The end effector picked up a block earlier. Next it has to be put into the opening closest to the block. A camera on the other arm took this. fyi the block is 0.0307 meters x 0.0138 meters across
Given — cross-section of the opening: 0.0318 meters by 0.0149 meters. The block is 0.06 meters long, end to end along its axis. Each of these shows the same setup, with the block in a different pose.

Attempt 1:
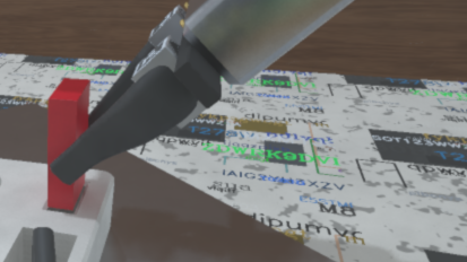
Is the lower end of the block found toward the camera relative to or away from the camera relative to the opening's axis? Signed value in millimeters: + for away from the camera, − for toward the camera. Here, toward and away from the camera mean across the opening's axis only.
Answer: 0.0
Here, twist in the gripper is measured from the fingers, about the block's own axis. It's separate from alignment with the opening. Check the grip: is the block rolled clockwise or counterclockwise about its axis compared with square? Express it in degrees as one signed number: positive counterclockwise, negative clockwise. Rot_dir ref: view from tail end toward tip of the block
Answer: 0
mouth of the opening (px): (66, 195)
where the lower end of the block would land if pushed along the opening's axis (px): (66, 195)

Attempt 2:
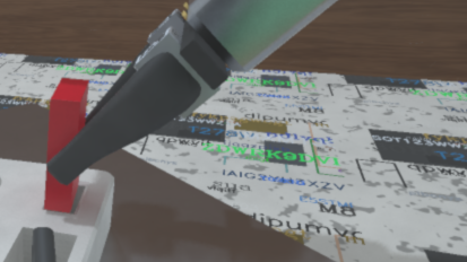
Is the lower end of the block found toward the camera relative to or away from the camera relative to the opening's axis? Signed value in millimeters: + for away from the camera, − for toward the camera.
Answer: -5.4
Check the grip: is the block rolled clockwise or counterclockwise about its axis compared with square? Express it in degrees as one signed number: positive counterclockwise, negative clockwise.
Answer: 3
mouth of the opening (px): (66, 195)
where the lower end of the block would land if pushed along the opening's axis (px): (61, 200)
